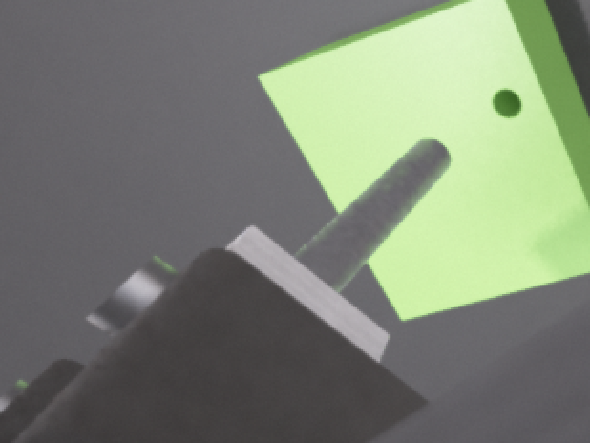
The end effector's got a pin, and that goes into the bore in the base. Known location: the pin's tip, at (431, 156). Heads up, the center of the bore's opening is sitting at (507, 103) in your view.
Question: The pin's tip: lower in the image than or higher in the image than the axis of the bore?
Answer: Higher
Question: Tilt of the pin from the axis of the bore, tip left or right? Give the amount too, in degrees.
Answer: 0 deg
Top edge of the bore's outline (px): (505, 89)
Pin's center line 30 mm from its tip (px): (350, 239)
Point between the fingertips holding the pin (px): (269, 327)
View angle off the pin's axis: 29 deg
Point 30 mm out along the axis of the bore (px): (466, 149)
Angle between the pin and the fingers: 6 deg
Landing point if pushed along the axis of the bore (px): (510, 76)
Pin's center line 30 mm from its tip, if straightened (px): (349, 241)
